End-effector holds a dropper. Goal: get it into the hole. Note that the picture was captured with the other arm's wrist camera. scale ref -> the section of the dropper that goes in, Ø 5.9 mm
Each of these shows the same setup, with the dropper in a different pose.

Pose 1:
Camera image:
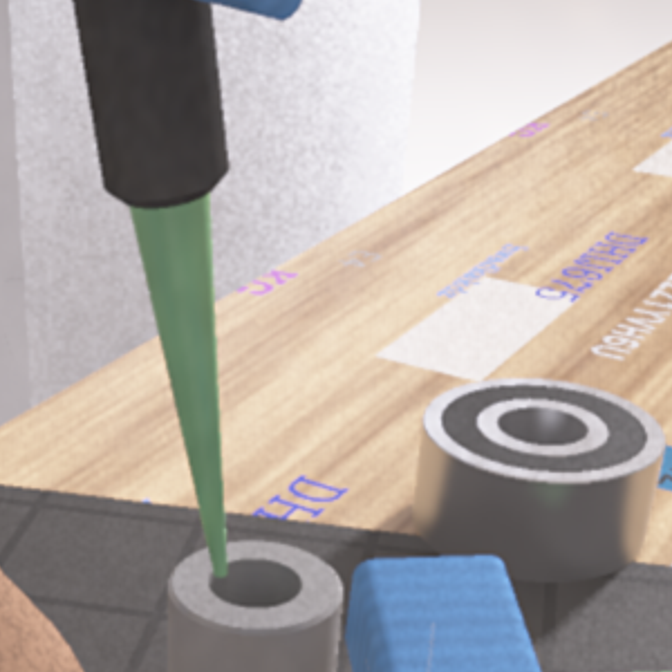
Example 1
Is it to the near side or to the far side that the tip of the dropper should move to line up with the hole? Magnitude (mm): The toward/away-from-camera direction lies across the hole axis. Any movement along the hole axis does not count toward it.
far side, 2.4 mm
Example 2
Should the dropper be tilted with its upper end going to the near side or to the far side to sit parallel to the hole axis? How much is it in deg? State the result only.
far side, 4°
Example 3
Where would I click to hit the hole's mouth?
(255, 582)
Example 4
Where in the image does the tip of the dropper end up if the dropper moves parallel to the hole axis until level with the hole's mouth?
(220, 596)
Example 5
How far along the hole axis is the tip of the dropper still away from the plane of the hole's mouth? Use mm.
2.4 mm

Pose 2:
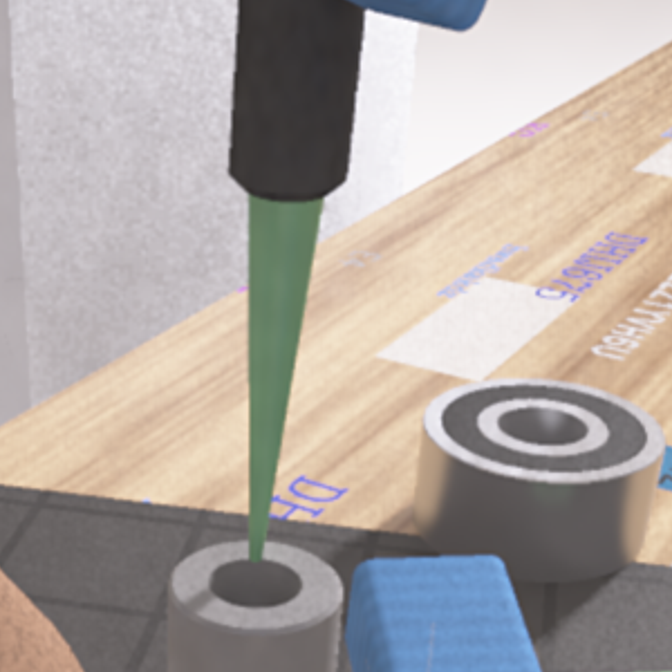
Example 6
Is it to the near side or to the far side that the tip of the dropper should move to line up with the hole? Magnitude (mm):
near side, 3.8 mm
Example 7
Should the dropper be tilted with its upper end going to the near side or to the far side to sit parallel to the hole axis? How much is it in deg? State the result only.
far side, 3°
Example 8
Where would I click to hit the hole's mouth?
(255, 582)
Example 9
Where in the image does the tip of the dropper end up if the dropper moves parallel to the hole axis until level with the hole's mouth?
(255, 559)
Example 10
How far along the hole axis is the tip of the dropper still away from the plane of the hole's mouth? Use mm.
0.2 mm

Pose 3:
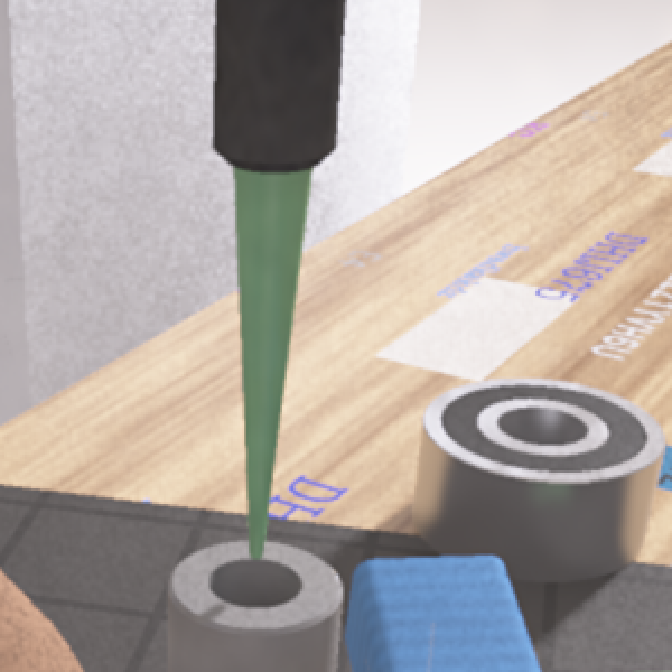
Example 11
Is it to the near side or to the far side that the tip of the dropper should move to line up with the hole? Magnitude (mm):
0.0 mm
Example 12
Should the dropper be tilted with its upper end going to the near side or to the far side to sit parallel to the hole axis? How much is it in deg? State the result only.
0°
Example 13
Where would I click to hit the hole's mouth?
(255, 582)
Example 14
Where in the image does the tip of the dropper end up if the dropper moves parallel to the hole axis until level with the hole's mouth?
(255, 582)
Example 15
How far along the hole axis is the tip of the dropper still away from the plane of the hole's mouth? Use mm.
2.7 mm

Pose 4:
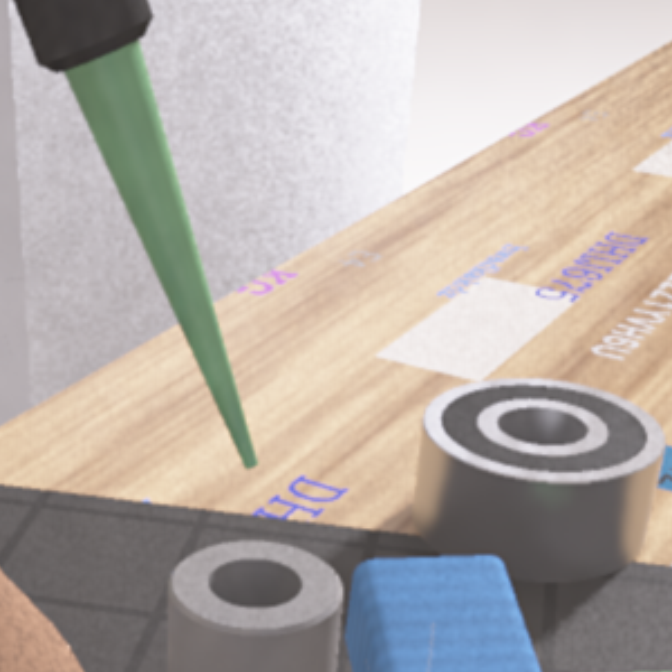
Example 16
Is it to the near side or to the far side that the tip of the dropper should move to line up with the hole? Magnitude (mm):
far side, 1.0 mm
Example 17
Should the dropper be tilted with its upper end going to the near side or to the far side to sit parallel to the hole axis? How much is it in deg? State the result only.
near side, 6°
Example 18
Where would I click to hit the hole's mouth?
(255, 582)
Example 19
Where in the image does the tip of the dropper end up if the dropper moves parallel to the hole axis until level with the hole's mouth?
(246, 588)
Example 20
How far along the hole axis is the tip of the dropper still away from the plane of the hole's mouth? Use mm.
11.8 mm

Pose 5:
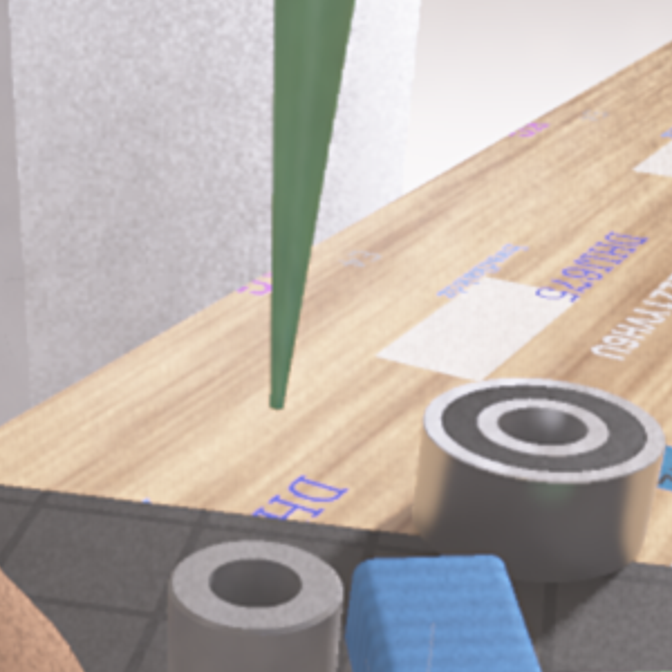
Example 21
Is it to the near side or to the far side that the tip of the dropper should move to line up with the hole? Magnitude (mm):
far side, 1.3 mm
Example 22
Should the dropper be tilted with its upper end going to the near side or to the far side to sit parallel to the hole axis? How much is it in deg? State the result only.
far side, 2°
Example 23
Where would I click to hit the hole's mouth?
(255, 582)
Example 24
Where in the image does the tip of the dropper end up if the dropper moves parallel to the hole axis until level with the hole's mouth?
(267, 591)
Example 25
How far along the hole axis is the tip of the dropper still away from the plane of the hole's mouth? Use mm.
17.1 mm
